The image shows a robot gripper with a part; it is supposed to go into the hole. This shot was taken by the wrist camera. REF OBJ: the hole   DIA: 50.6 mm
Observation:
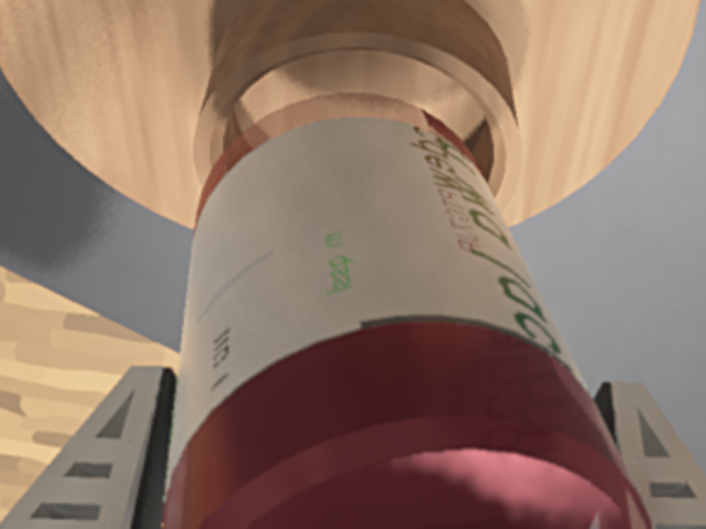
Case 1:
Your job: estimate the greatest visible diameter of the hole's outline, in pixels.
274 px
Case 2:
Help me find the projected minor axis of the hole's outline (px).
198 px
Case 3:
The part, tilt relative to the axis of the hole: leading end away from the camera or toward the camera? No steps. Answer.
away
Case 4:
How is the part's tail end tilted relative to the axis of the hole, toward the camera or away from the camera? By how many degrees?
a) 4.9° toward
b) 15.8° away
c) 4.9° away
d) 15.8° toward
d
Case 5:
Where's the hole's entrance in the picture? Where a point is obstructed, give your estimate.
[359, 166]
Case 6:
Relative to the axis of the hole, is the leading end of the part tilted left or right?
left
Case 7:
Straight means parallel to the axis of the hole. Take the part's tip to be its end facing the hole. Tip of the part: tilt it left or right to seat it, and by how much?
Right by 7.6°
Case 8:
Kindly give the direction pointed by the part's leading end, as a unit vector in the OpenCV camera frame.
[-0.18, -0.39, 0.90]
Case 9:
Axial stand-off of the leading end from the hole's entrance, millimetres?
14 mm
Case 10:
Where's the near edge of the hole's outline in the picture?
[366, 57]
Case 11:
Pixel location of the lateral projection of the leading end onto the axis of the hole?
[356, 223]
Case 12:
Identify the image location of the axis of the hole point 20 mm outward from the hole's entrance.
[354, 248]
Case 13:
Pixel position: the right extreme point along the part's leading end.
[471, 216]
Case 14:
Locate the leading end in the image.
[344, 219]
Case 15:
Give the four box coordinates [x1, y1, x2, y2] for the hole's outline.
[221, 57, 495, 256]
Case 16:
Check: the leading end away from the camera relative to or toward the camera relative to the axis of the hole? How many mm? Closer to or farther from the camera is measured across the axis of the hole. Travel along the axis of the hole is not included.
toward, 1 mm
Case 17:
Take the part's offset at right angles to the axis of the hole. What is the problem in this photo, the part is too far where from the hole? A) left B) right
A
